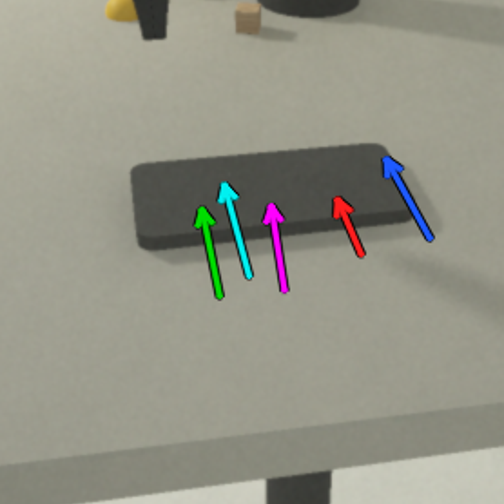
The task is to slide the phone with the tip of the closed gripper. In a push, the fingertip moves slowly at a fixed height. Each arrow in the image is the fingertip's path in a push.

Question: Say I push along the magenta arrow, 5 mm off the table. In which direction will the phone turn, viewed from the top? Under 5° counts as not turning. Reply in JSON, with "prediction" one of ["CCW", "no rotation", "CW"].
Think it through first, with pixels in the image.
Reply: The push goes from (284, 290) to (271, 206).
In the image, it goes mostly up.
The center of mass is at (271, 192).
The push's line passes through the center of mass.
Pushing up, through the center of mass, slides it with almost no turn.
Answer: {"prediction": "no rotation"}
